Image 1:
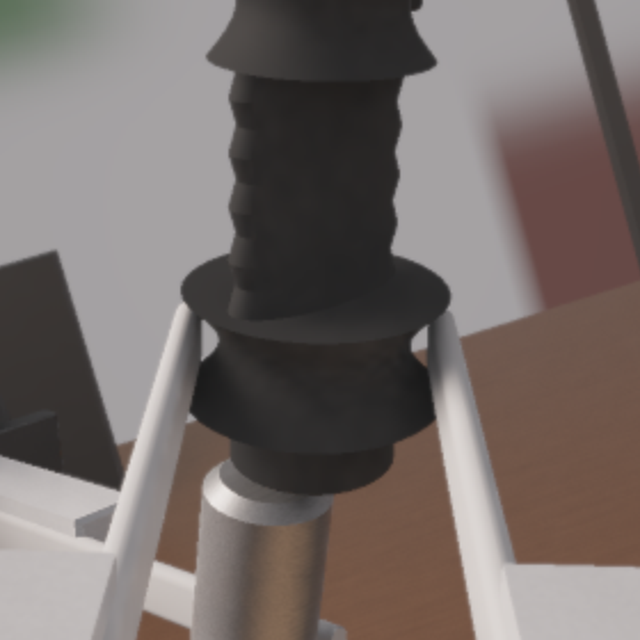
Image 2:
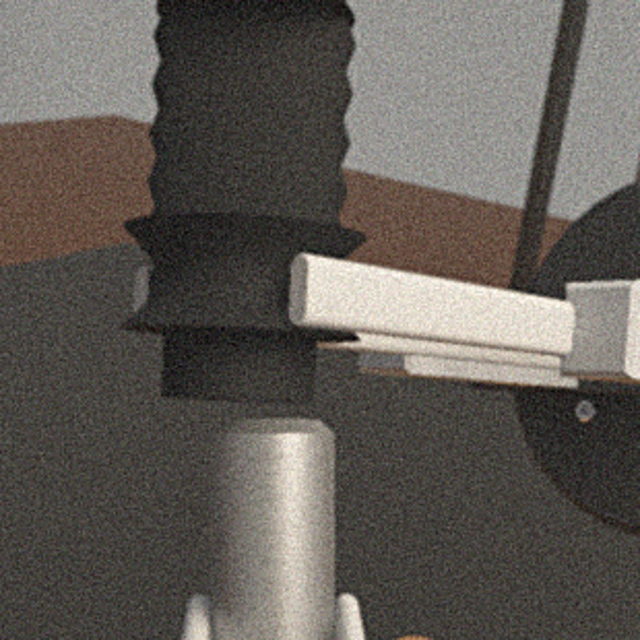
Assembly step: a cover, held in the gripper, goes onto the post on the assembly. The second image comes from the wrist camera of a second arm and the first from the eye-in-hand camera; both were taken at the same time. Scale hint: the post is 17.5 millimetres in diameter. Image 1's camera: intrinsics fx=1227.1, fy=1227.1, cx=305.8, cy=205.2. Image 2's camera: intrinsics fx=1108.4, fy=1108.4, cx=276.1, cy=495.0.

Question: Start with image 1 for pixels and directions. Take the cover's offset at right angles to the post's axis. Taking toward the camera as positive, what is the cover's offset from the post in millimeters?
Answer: -2.1 mm
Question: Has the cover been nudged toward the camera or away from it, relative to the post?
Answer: Away from it
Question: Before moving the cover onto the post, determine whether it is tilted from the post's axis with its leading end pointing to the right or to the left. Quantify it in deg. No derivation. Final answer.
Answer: Right, 4.2°
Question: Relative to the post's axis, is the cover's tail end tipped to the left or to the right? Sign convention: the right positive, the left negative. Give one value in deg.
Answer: -4.2
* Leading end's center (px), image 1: [311, 453]
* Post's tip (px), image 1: [269, 476]
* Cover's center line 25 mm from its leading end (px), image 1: [316, 278]
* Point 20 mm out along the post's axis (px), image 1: [283, 338]
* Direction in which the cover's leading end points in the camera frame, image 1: [-0.02, 0.95, 0.30]
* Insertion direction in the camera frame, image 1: [-0.10, 0.95, 0.30]
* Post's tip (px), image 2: [272, 420]
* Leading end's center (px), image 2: [237, 401]
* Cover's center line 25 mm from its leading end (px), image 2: [245, 224]
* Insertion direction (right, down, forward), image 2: [0.00, 1.00, 0.03]
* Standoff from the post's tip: 2.9 mm
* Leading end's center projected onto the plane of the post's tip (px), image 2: [237, 421]
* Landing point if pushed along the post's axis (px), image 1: [309, 472]
